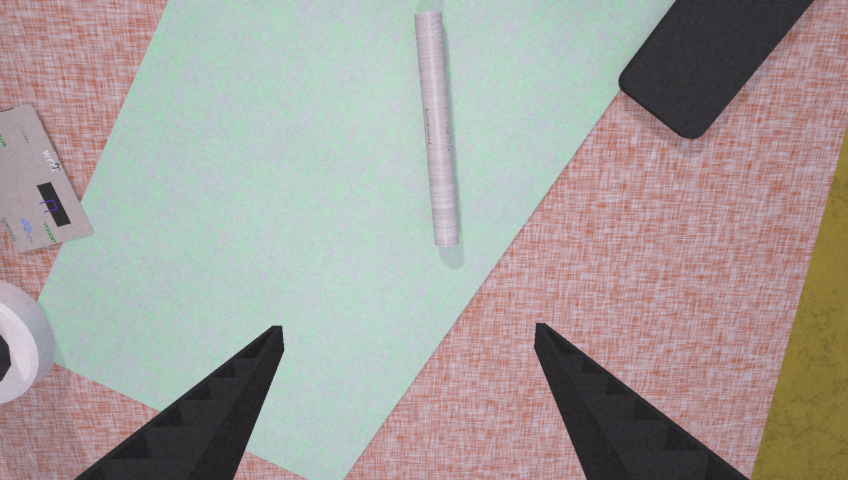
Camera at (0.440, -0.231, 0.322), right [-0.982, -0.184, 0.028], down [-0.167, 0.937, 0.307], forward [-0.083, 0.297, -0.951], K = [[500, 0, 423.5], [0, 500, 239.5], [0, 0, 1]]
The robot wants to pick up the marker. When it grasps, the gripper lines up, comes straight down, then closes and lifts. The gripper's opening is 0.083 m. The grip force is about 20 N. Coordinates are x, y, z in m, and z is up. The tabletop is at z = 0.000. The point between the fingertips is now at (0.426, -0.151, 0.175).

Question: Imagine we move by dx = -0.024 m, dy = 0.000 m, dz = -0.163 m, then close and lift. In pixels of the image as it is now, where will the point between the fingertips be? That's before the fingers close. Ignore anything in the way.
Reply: (445, 218)

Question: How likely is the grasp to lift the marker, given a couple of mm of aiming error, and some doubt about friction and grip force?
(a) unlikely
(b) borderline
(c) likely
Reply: b

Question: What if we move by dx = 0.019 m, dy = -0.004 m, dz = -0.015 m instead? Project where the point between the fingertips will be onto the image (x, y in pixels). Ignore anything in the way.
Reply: (359, 298)

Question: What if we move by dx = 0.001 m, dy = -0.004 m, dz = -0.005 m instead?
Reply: (410, 318)
